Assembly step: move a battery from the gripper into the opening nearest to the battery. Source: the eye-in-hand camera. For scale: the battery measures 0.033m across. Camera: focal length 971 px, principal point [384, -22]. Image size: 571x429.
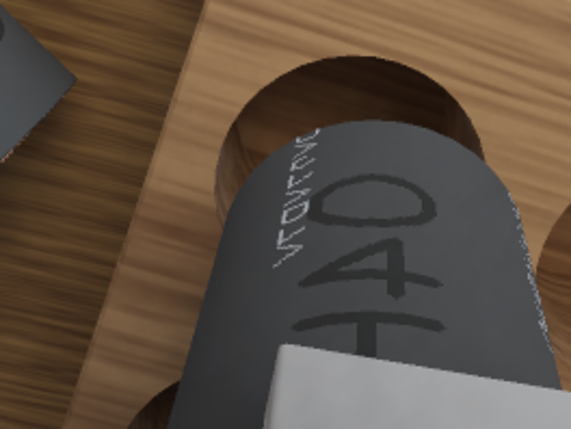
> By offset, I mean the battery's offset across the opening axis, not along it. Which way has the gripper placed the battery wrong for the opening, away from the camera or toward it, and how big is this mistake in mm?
Away from the camera, 1.3 mm.
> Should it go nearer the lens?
Yes
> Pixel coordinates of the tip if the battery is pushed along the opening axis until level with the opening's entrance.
[364, 195]
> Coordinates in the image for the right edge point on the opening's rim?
[485, 166]
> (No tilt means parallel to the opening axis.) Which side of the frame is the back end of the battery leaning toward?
Left
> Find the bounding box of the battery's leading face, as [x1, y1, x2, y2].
[222, 118, 525, 379]
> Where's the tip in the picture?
[373, 255]
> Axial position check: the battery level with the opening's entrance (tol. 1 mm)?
no
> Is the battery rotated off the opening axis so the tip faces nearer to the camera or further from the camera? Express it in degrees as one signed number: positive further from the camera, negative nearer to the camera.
-7
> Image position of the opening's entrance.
[352, 187]
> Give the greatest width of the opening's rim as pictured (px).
273 px
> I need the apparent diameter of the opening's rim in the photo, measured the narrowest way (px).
254 px
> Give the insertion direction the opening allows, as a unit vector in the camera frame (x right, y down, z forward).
[-0.08, -0.19, 0.98]
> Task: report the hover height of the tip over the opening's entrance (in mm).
16.2 mm
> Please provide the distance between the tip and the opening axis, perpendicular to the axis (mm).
1.9 mm
